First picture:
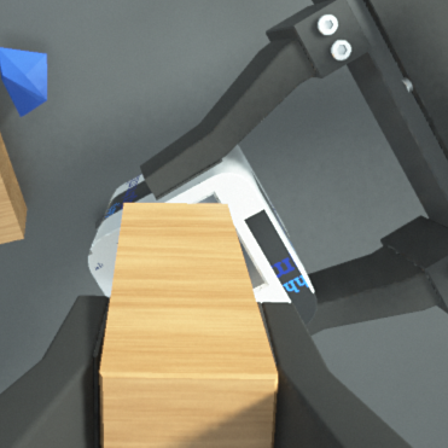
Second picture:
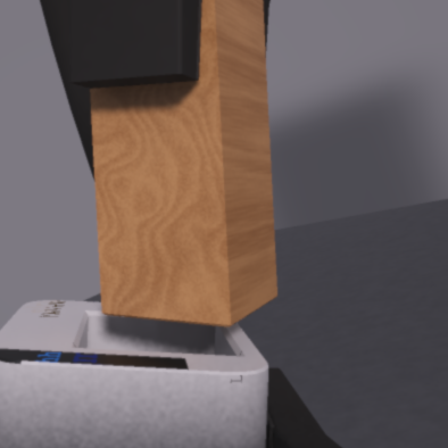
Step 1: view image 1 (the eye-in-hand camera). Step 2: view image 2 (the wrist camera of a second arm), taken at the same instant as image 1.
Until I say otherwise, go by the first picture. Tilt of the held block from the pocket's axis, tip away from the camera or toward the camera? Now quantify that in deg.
Toward, 4 deg

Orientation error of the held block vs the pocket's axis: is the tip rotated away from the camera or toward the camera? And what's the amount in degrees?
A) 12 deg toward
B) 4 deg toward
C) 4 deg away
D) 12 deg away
B

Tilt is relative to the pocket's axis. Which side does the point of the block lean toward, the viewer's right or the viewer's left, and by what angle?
The viewer's left, 3°

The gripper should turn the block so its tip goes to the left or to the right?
So the tip goes to the right.

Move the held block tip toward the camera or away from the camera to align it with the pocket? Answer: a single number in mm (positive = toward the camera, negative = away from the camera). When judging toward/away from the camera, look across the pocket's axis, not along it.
-6.2

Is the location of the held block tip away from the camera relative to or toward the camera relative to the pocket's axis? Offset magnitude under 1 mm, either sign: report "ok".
Toward

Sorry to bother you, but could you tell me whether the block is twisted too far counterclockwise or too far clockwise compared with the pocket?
Clockwise

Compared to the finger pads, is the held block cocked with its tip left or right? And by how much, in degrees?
Left, 3 deg
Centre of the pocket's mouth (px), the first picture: (192, 264)
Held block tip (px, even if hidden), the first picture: (175, 249)
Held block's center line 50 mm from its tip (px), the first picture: (182, 365)
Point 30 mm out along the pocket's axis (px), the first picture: (193, 316)
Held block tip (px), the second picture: (192, 306)
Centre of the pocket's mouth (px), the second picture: (154, 330)
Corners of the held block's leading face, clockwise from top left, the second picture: (105, 315), (165, 291), (274, 298), (229, 327)
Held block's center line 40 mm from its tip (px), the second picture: (182, 115)
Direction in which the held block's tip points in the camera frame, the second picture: [0.05, 1.00, 0.01]
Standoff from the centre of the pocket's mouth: 5.1 mm
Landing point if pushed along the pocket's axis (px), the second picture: (191, 331)
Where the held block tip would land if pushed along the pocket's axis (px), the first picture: (175, 243)

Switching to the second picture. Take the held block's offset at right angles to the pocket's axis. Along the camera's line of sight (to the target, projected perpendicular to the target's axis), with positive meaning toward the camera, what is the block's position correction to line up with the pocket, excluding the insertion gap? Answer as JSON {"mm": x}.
{"mm": 1.7}

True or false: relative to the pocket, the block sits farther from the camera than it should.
True

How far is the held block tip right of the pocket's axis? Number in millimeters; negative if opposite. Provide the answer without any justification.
7.7

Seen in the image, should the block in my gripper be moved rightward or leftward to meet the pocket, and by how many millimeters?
Leftward, 7.7 mm
